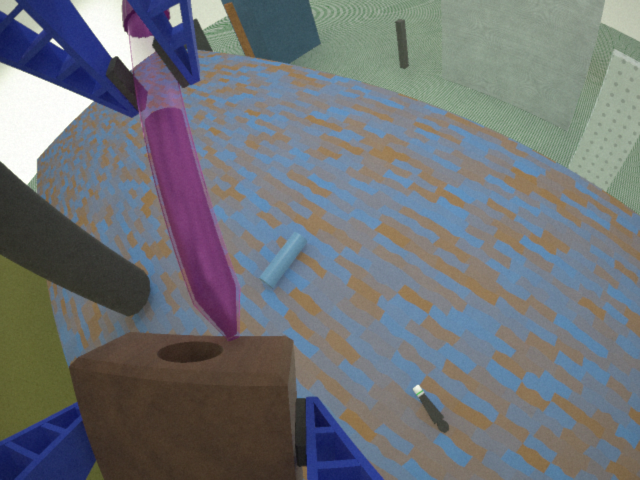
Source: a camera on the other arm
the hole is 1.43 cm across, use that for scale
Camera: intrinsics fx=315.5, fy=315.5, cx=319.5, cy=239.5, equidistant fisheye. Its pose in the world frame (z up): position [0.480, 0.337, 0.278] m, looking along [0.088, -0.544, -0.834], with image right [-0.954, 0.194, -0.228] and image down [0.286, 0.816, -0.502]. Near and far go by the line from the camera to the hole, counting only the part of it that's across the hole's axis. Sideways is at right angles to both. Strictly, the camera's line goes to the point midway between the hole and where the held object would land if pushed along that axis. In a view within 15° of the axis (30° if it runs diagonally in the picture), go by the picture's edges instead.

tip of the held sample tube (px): (233, 338)
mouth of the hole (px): (190, 351)
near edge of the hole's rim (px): (188, 362)
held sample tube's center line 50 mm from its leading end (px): (167, 136)
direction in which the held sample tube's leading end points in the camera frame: [0.33, 0.94, 0.02]
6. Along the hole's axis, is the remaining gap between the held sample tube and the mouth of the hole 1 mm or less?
yes
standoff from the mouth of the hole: 0.6 mm
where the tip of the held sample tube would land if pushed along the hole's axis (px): (233, 340)
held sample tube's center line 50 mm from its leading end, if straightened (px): (228, 122)
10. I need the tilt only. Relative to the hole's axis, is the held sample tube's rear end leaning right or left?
left
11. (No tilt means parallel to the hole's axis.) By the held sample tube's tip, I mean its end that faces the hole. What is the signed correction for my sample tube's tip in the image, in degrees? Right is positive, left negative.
-17°
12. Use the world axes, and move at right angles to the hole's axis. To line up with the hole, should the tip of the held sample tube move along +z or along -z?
+z
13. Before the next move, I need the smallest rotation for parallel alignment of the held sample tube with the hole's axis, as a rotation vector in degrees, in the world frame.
[4, -10, -14]
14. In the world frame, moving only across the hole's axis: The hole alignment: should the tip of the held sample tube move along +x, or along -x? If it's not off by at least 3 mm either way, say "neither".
+x
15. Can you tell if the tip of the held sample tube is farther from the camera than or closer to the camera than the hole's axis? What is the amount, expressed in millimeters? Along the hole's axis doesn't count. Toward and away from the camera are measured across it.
farther, 5.5 mm
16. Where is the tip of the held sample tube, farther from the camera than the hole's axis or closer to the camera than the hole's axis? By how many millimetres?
farther, 5.5 mm
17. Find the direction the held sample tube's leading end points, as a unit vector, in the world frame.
[-0.05, 0.82, -0.57]
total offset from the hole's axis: 11.3 mm
